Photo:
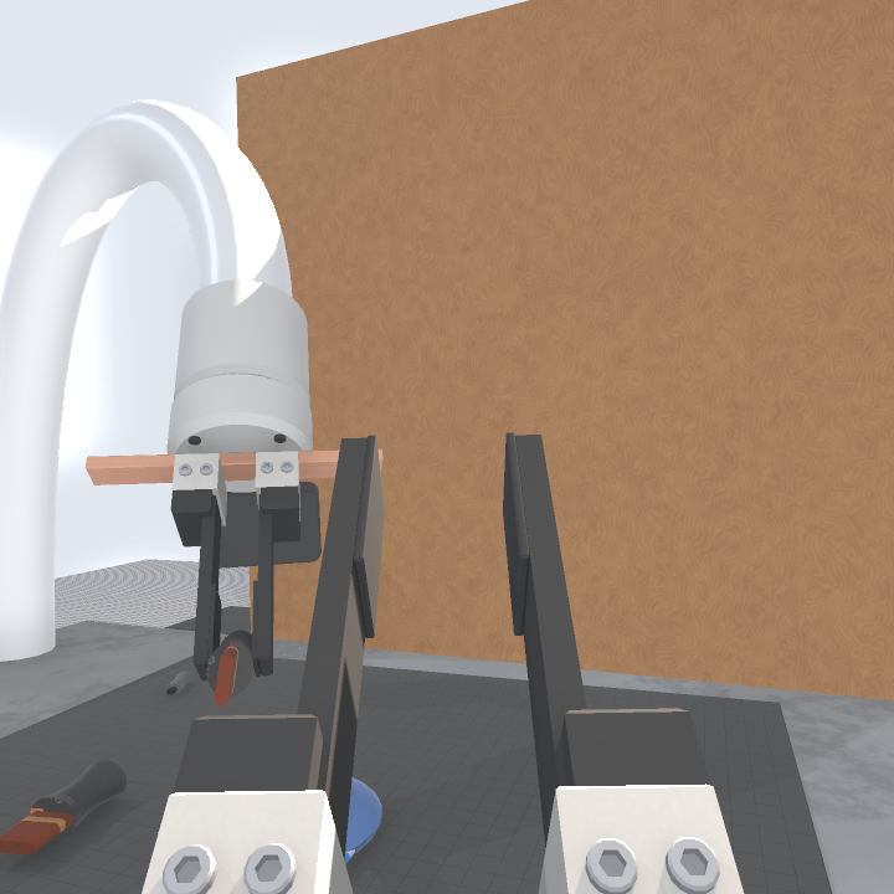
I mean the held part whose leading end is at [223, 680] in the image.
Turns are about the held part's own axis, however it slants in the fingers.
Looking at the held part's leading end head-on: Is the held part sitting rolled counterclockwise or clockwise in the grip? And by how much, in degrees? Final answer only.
clockwise, 9°

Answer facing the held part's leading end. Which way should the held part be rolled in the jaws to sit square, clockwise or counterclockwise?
counterclockwise
